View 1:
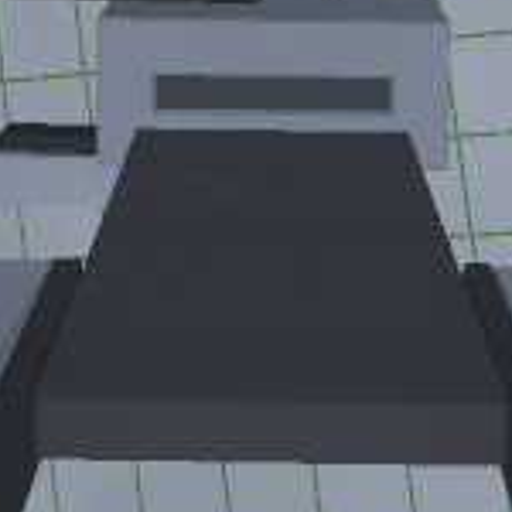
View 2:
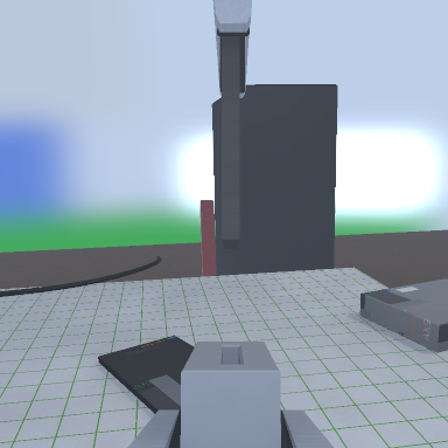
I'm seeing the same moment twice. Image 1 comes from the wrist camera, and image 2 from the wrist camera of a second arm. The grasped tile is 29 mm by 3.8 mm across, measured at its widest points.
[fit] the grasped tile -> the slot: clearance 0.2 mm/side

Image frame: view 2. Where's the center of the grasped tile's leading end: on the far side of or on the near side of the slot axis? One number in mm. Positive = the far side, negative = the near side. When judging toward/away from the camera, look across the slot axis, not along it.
0
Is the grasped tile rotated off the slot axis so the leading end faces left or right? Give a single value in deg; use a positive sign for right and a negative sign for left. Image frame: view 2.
0
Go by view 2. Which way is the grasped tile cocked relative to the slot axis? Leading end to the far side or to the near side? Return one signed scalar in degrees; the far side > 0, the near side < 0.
0
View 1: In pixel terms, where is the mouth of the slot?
[272, 94]
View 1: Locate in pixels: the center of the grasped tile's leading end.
[272, 147]
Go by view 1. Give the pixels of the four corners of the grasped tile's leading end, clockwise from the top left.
[136, 128], [408, 131], [408, 167], [135, 163]
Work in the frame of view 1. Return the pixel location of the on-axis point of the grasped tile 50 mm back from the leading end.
[271, 333]
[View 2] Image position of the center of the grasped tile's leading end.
[230, 245]
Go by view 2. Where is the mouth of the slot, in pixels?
[230, 353]
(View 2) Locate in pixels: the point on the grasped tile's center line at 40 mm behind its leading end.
[230, 78]
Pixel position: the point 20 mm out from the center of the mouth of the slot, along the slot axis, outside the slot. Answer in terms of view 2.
[230, 265]
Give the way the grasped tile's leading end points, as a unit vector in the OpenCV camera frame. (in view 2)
[0.00, 1.00, -0.08]
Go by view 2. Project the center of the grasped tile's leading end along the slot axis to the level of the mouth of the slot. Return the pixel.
[230, 353]
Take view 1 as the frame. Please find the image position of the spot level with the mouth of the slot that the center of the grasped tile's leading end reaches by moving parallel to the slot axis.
[272, 94]
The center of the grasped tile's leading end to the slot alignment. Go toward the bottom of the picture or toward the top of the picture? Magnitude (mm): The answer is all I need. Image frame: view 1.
0 mm
